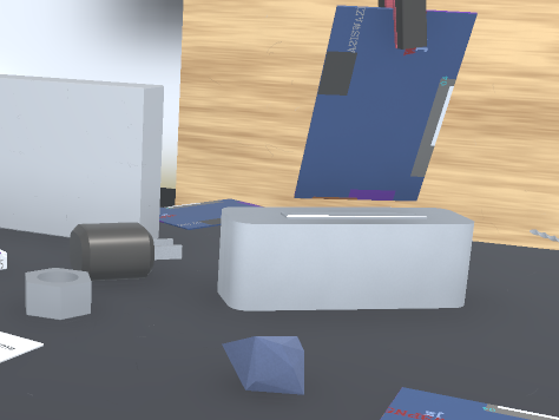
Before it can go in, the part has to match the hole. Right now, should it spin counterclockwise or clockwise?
counterclockwise
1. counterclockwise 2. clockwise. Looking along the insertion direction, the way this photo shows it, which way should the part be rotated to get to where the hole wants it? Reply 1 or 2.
1
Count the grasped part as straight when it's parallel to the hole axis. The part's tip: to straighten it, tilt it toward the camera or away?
Toward, by 23°.
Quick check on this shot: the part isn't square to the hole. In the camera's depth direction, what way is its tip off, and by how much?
Away from the camera, 23°
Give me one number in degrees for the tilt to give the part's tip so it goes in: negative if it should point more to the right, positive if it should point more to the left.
-8°
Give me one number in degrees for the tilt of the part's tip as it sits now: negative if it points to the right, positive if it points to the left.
+8°
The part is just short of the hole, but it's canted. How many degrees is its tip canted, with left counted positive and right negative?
+8°
